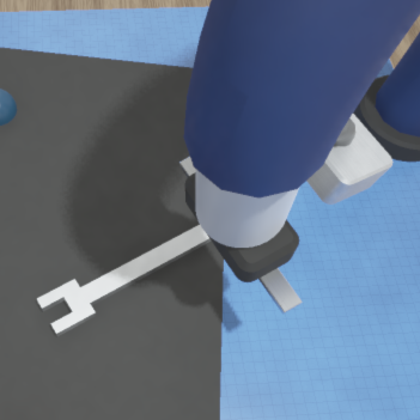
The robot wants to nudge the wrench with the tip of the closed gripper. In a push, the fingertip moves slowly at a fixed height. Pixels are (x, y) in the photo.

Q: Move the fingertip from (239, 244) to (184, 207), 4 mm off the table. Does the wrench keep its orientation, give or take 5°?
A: No
